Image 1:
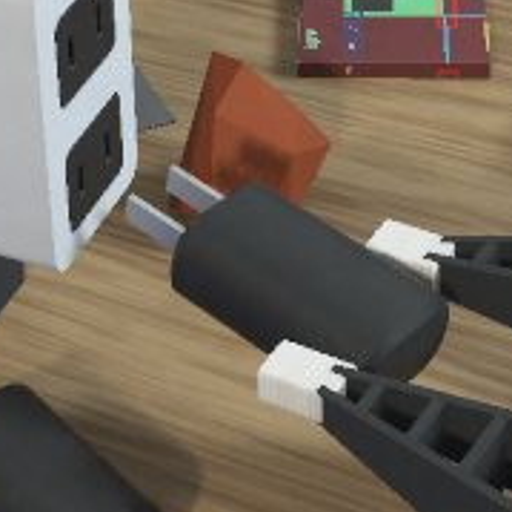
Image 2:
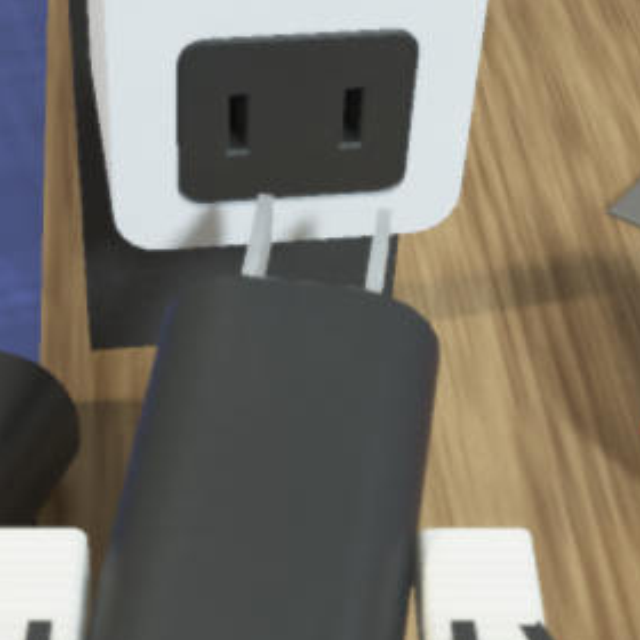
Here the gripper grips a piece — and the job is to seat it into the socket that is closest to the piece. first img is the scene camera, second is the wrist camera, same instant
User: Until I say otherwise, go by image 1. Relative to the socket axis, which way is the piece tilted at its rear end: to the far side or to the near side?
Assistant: Near side

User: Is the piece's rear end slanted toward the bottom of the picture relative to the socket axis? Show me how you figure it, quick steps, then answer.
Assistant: Leading end at (148, 191)
50 mm back along its center line: (351, 323)
If it were straight, that would be at (393, 247)
The difference has a component of 82.7 px toward the bottom of the picture
At about 5.28 px/mm, that's 82.7 / 5.28 = 15.7 mm
Its rear end leans asin(15.7 / 50) = 18° that way, so its leading end points toward the top of the picture
=> Yes

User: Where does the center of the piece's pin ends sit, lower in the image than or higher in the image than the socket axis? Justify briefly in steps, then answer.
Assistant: Leading end at (148, 191), socket at (95, 162)
Gap along the axis ≈ 10.7 mm
Pushed straight in, it lands at (100, 180)
Its miss has a component of 15.5 px toward the bottom of the picture
Scale that way ≈ 4.86 px/mm
Offset = 15.5 / 4.86 = 3.2 mm
=> Lower

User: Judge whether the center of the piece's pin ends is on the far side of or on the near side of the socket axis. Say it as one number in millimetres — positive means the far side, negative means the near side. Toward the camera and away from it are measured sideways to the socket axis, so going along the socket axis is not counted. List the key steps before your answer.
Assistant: Image 1: leading end at (148, 191), socket at (95, 162)
Image 2: leading end at (324, 220), socket at (295, 121)
Let g be the gap along the axis, d the offset away from image 1's camera, and s the offset downward in image 1
s ≈ 3.2 mm
In image 1 it looks 11.7 mm out along the axis: 0.93 g + 0.37 d = 11.7
In image 2 it looks 0.0 mm across the axis (right is positive): 0.56 d - 0.83 s = 0.0
Solving: g = 10.7 mm, d = 4.7 mm
=> +4.7

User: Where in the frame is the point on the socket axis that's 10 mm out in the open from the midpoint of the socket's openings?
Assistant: (140, 173)

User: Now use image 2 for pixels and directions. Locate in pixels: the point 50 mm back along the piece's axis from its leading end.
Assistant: (252, 614)

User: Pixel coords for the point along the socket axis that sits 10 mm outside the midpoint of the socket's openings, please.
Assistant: (311, 174)

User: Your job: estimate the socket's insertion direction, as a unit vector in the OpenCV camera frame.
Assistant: [-0.14, -0.74, 0.66]

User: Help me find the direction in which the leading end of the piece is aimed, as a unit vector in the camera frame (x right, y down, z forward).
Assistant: [0.16, -0.83, 0.53]

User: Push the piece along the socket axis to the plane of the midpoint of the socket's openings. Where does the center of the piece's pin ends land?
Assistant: (308, 163)

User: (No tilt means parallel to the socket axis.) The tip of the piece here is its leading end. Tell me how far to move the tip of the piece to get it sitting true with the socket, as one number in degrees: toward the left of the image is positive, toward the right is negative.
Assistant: 19°

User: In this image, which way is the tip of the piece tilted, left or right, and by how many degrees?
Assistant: Right, 19 degrees
